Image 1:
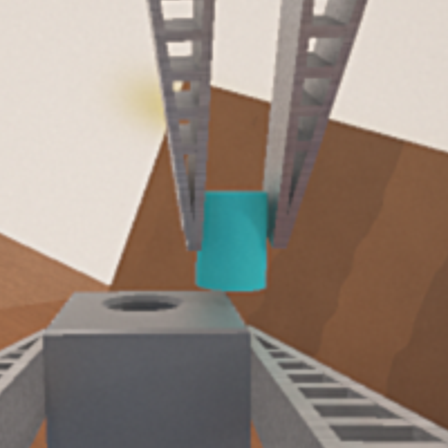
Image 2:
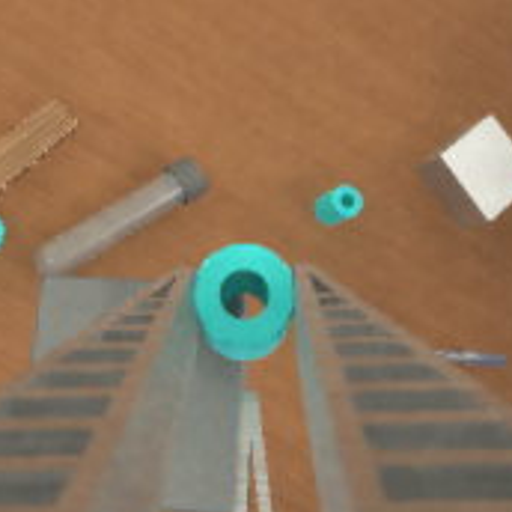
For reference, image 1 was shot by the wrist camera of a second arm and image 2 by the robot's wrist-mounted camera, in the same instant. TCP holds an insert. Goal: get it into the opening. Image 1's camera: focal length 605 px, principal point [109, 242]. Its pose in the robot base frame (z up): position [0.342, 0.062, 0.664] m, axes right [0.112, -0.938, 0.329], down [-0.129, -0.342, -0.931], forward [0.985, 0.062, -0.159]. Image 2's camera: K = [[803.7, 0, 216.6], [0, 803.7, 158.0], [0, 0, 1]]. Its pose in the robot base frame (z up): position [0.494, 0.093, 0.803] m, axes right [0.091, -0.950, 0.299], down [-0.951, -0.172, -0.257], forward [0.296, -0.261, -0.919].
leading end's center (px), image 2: [244, 314]
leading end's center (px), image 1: [230, 285]
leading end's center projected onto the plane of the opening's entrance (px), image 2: [244, 316]
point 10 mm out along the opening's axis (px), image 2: [120, 354]
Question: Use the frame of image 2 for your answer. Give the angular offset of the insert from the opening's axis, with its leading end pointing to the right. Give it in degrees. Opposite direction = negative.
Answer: -2
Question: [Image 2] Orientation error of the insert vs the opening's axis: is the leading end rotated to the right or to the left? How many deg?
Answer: left, 2°
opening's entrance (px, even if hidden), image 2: [128, 358]
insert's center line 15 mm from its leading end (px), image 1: [231, 232]
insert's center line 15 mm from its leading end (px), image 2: [244, 303]
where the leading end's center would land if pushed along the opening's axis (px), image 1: [230, 294]
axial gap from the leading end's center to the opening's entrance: 2.7 mm
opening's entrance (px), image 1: [142, 302]
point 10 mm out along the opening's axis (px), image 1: [141, 266]
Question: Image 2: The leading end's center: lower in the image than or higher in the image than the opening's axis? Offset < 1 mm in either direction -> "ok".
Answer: higher
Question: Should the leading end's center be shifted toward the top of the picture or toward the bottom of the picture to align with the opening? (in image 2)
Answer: down
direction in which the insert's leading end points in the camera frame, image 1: [0.00, 0.99, 0.10]
